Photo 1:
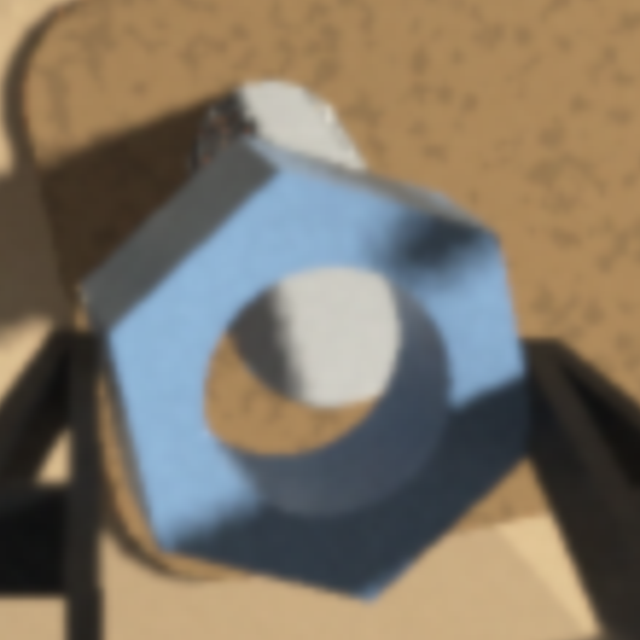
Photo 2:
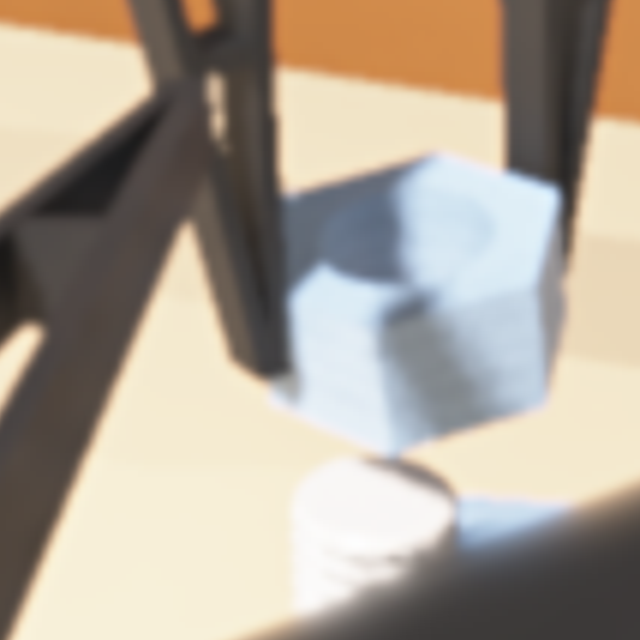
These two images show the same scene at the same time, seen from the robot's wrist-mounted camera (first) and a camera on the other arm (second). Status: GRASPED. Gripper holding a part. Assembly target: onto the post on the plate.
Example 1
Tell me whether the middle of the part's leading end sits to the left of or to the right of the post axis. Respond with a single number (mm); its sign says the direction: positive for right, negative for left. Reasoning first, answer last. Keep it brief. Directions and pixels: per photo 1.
Leading end at (283, 340), post at (329, 309)
Gap along the axis ≈ 13.7 mm
Pushed straight on, it lands at (269, 294)
Its miss has a component of 60.4 px left
Scale that way ≈ 13.47 px/mm
Offset = 60.4 / 13.47 = 4.5 mm
So: -4.5
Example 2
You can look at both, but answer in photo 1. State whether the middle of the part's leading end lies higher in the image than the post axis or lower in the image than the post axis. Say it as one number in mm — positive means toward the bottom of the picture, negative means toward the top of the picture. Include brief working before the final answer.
Leading end at (283, 340), post at (329, 309)
Gap along the axis ≈ 13.7 mm
Pushed straight on, it lands at (269, 294)
Its miss has a component of 14.5 px toward the top of the picture
Scale that way ≈ 13.16 px/mm
Offset = 14.5 / 13.16 = 1.1 mm
So: -1.1
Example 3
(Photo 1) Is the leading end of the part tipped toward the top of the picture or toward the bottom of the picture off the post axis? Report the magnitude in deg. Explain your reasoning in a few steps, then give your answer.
Leading end at (283, 340)
10 mm back along its center line: (316, 378)
If it were straight, that would be at (294, 378)
The difference has a component of 0.5 px toward the top of the picture
At about 14.91 px/mm, that's 0.5 / 14.91 = 0.0 mm
Its back end leans asin(0.0 / 10) = 0° that way
So: 0°
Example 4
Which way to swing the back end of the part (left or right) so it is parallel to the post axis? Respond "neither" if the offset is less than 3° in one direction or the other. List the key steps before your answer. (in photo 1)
Leading end at (283, 340)
10 mm back along its center line: (316, 378)
If it were straight, that would be at (294, 378)
The difference has a component of 21.6 px right
At about 15.35 px/mm, that's 21.6 / 15.35 = 1.4 mm
Its back end leans asin(1.4 / 10) = 8° that way, so its leading end points left
So: Left
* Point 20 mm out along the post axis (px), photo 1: (357, 380)
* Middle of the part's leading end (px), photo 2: (422, 360)
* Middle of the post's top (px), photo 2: (376, 496)
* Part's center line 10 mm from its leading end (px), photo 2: (410, 269)
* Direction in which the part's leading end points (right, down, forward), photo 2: [0.09, 0.84, 0.53]
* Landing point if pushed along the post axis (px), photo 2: (421, 486)
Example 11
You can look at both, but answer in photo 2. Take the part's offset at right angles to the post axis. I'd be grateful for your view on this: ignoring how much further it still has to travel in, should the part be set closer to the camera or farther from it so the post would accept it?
closer
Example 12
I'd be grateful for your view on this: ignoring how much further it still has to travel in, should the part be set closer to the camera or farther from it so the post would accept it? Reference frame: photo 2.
closer
